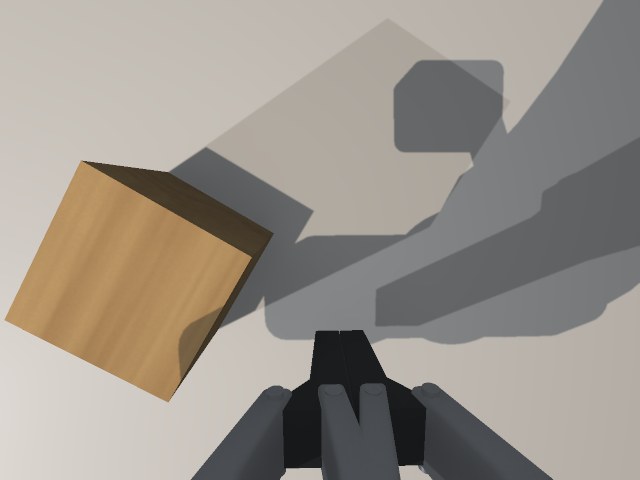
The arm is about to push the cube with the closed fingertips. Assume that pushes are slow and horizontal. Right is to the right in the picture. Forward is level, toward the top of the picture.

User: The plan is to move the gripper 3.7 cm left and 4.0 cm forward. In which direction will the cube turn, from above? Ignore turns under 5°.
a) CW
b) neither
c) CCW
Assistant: c

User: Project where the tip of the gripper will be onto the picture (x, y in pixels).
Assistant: [241, 251]
